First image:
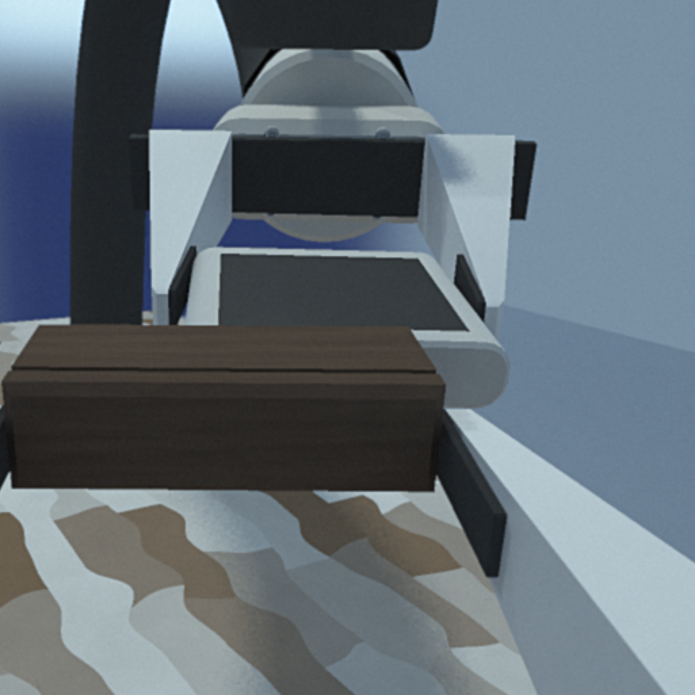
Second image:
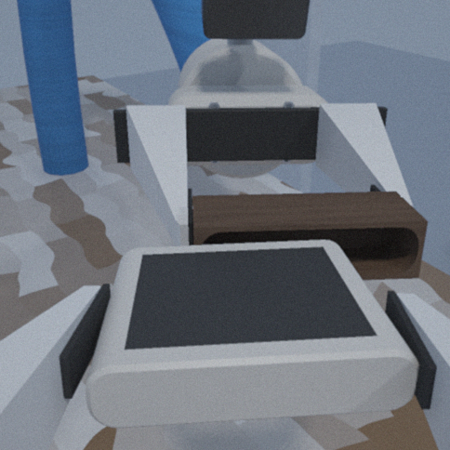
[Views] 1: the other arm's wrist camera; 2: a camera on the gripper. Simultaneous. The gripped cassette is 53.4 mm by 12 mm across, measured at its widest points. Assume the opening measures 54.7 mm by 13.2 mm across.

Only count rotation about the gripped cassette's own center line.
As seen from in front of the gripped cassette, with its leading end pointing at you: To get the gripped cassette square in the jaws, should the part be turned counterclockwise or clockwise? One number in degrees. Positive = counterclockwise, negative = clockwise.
2

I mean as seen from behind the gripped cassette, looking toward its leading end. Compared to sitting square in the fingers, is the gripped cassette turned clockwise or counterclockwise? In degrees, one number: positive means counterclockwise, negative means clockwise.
2
